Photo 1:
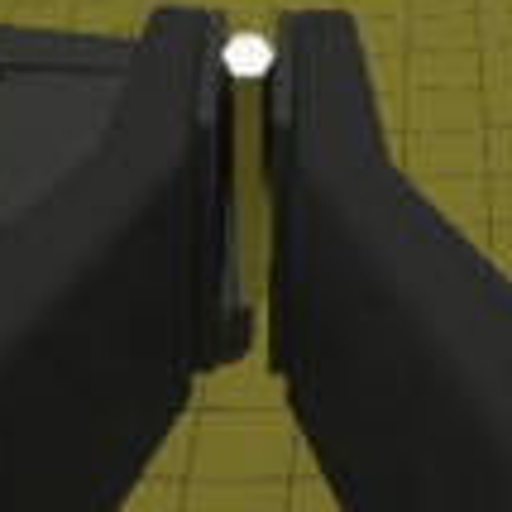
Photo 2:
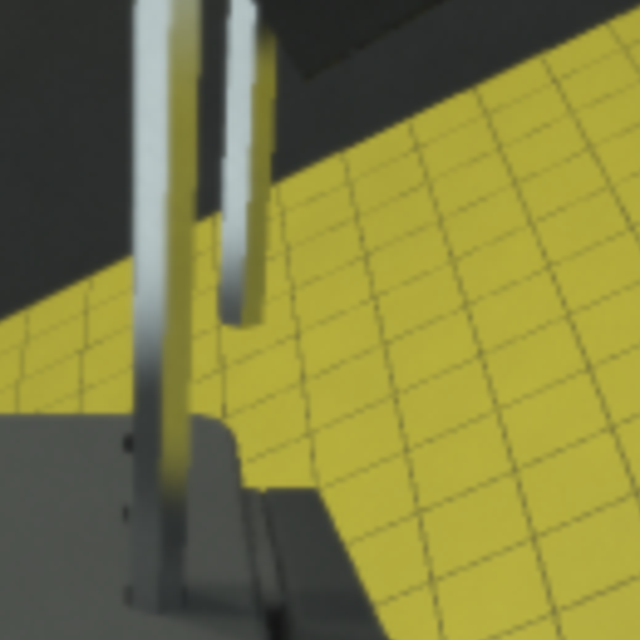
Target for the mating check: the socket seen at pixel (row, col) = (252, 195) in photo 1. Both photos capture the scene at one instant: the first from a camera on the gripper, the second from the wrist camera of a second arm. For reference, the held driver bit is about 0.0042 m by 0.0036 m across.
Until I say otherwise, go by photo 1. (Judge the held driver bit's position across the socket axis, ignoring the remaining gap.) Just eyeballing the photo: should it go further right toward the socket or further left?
It should go further left.
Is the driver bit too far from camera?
No
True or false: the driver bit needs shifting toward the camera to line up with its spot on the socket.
False
